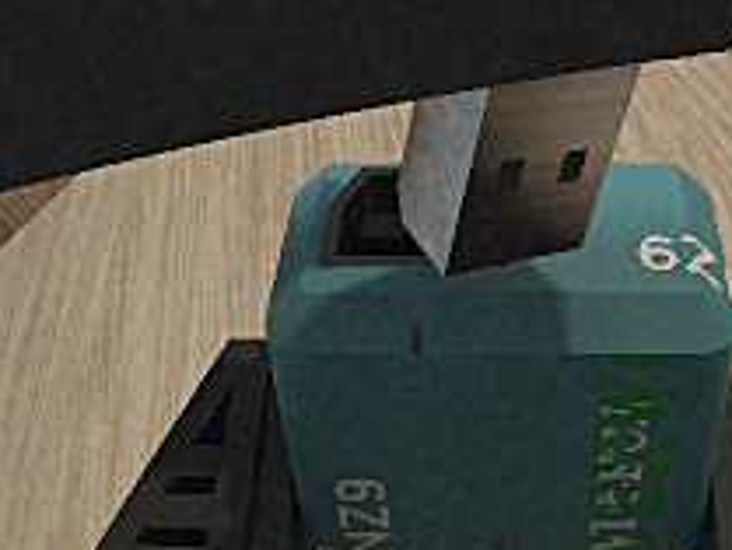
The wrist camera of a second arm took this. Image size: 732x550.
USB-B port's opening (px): [416, 213]
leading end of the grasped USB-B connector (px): [477, 221]
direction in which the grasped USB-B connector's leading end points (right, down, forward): [-0.22, 0.68, 0.70]
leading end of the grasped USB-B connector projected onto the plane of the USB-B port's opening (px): [478, 290]
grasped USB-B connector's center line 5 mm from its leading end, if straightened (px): [476, 138]
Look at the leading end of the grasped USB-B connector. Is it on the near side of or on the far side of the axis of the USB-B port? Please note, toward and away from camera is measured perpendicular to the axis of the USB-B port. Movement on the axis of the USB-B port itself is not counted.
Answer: near side
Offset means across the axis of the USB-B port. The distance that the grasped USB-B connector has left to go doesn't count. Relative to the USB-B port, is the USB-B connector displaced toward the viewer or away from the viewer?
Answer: Toward the viewer
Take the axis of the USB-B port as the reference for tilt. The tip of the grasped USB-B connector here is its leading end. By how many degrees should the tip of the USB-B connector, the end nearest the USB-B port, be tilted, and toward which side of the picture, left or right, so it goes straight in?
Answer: 12° to the right
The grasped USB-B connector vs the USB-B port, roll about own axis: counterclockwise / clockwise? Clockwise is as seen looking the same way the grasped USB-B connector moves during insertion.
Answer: counterclockwise
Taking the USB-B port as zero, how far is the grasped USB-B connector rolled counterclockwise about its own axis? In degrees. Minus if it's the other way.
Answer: 31
